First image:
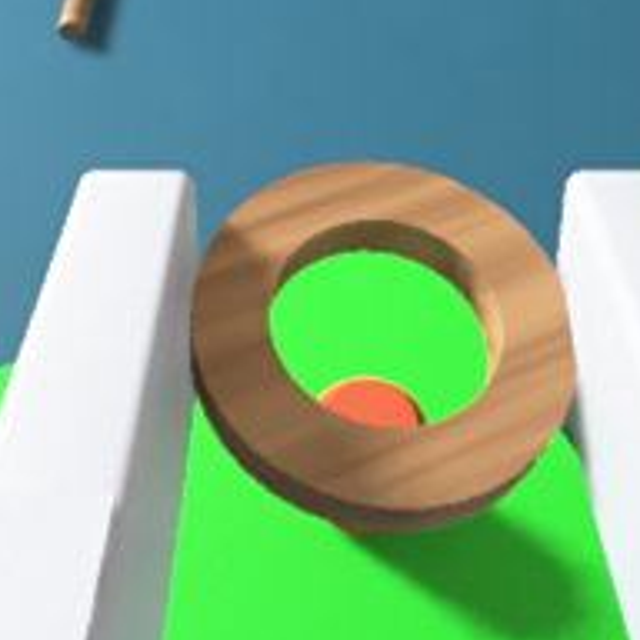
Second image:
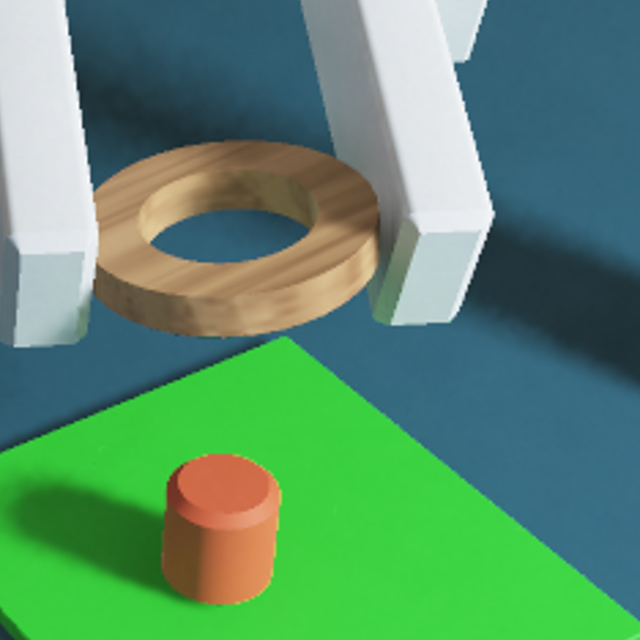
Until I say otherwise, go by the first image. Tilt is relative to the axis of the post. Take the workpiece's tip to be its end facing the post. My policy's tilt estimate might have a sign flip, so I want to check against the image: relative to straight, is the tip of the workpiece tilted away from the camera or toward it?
The tip is tilted away from the camera.
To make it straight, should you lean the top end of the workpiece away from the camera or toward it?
away
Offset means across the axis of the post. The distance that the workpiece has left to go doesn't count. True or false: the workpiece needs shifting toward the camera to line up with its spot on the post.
False
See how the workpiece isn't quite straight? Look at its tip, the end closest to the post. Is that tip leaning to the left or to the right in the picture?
Left
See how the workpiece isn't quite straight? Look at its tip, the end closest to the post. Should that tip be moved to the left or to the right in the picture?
Right
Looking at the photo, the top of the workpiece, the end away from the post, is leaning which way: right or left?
right
